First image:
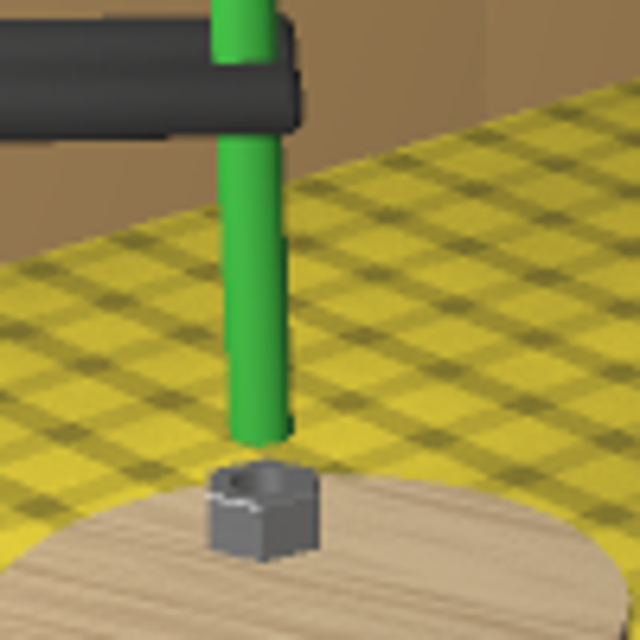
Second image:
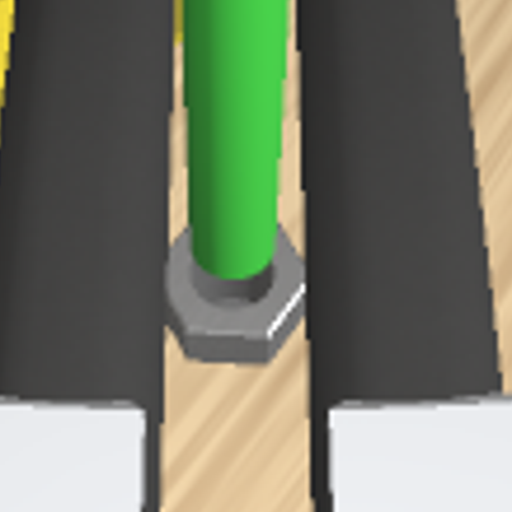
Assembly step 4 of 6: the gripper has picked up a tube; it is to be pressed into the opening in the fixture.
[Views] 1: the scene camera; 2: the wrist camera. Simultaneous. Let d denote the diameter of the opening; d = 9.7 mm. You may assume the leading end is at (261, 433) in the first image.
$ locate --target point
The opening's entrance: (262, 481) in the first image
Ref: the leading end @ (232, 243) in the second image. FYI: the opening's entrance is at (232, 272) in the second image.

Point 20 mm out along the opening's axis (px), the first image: (257, 356)
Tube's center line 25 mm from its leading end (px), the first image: (255, 275)
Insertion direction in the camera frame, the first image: [-0.02, 0.90, 0.43]
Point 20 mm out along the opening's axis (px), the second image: (232, 191)
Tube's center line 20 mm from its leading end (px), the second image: (233, 154)
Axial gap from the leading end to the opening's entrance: 7.6 mm
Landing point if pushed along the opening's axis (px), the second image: (232, 272)
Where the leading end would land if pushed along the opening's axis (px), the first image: (263, 481)
